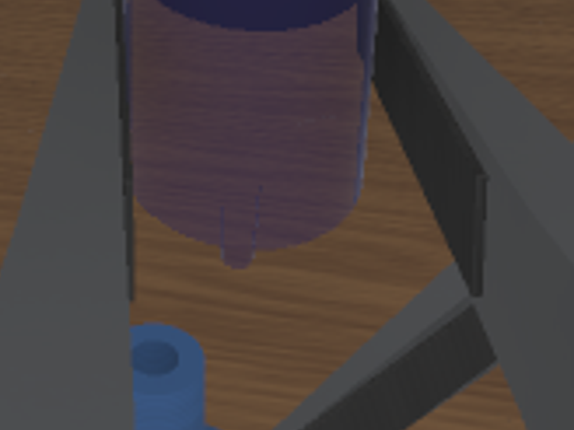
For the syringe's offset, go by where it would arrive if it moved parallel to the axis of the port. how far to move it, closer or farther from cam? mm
closer, 1.2 mm

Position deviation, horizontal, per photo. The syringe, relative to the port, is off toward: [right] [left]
Right

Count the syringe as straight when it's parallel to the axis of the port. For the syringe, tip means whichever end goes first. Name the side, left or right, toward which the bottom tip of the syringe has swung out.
left

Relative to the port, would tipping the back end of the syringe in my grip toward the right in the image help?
No

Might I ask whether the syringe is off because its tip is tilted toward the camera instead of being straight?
No

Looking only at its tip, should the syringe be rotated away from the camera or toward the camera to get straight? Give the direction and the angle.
Toward the camera, 9°
